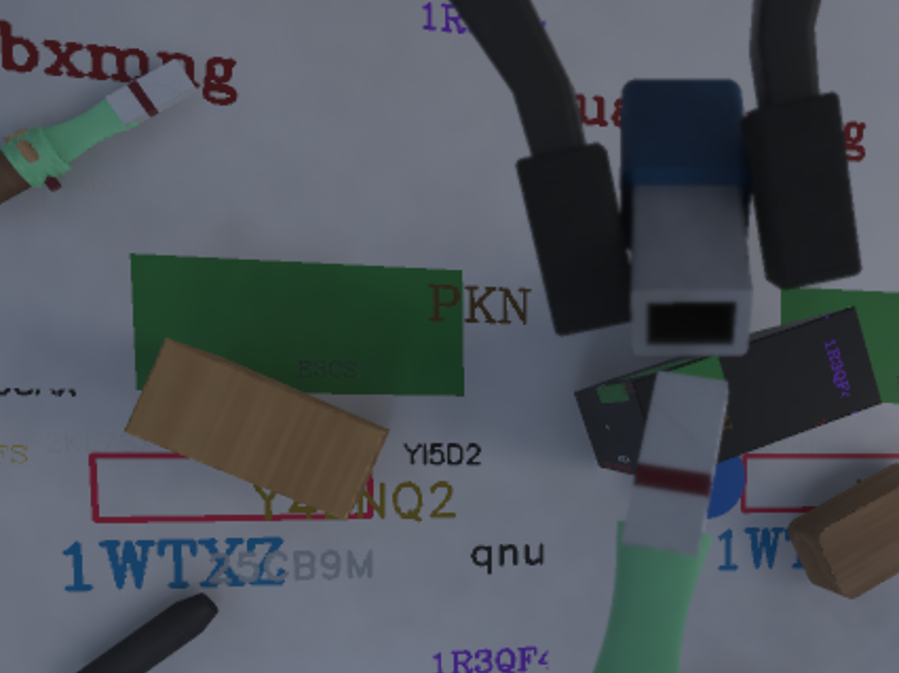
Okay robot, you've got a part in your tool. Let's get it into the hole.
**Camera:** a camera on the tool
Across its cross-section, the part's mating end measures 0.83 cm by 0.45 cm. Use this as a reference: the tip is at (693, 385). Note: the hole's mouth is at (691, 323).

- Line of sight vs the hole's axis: 41°
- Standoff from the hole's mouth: 4 mm

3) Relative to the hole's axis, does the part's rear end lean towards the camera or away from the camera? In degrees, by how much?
Away, 13°

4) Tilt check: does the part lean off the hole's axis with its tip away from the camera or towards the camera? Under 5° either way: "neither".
Towards

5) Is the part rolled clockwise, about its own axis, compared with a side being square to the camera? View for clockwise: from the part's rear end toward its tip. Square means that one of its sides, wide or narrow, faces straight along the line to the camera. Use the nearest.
No
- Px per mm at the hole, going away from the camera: 6.6
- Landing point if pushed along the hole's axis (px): (691, 359)

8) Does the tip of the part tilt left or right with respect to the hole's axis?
Right

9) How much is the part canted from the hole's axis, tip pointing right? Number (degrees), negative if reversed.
+12
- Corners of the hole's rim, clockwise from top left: (649, 304), (733, 304), (730, 342), (650, 342)

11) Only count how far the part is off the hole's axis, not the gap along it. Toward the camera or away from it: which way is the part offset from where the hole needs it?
Away

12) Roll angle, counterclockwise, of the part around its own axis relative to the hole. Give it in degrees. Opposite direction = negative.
0
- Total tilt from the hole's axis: 18°
